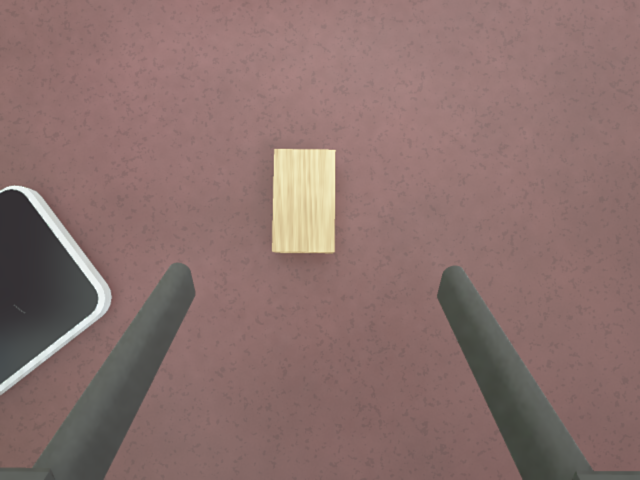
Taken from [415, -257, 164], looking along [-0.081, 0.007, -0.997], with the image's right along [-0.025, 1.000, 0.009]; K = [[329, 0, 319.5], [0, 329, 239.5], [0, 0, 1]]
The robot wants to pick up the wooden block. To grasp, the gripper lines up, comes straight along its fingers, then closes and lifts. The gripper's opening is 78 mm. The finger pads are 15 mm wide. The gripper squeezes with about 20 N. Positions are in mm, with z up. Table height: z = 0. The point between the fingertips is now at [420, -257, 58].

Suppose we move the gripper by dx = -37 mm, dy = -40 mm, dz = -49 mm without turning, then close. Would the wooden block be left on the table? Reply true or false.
true

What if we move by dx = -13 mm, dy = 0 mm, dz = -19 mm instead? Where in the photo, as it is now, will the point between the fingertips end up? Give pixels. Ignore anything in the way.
[317, 244]

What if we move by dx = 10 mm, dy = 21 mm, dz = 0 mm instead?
[380, 311]
